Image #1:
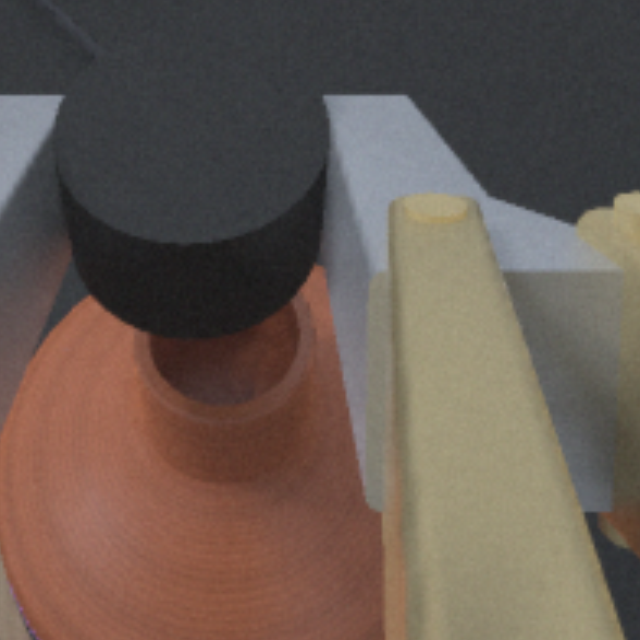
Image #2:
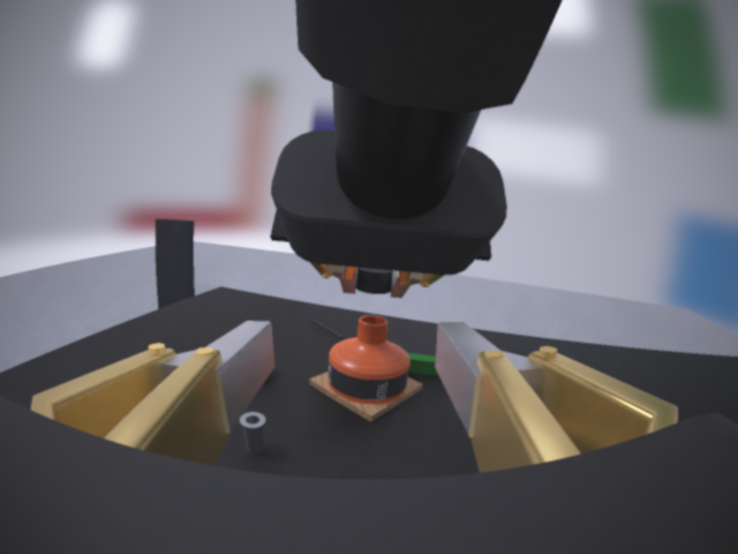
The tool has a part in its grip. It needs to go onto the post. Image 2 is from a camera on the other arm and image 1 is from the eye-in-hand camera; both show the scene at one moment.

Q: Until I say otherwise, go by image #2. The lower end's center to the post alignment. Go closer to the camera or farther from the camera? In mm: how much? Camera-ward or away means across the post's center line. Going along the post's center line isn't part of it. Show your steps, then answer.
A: Image #2: lower end at (373,289), post at (373,320)
Image #1: lower end at (196,224), post at (223,330)
Let g be the gap along the axis, d the offset away from image #2's camera, and s the offset to the right in image #2
s ≈ -2.5 mm
In image #2 it looks 23.7 mm out along the axis: 0.94 g + 0.33 d = 23.7
In image #1 it looks 11.1 mm out along the axis: 0.5 g + 0.87 d - 0.07 s = 11.1
Solving: g = 26.1 mm, d = -2.4 mm
=> 2.4 mm farther
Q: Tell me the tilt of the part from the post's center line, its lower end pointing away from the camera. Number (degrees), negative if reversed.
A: 0
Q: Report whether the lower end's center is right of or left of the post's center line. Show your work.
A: Lower end at (373,289), post at (373,320)
Gap along the axis ≈ 25.9 mm
Pushed straight on, it lands at (370,320)
Its miss has a component of 3.2 px left
Scale that way ≈ 1.24 px/mm
Offset = 3.2 / 1.24 = 2.6 mm
=> left
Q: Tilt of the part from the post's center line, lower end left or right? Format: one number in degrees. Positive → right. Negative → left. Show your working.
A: Lower end at (373,289)
10 mm back along its center line: (374,277)
If it were straight, that would be at (374,277)
The difference has a component of 0.0 px right
At about 1.29 px/mm, that's 0.0 / 1.29 = 0.0 mm
Its top leans asin(0.0 / 10) = 0° that way
=> 0
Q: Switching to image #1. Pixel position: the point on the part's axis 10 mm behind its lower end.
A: (193,166)
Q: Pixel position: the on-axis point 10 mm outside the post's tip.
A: (222,287)
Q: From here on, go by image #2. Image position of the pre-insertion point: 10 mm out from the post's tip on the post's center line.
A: (374,308)
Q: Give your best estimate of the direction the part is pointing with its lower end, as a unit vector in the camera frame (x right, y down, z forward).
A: [-0.09, 0.97, 0.21]
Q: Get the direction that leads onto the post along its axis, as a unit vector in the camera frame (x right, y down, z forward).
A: [-0.09, 0.97, 0.21]
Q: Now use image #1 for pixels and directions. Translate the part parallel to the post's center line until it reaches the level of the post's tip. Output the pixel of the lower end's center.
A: (202,347)
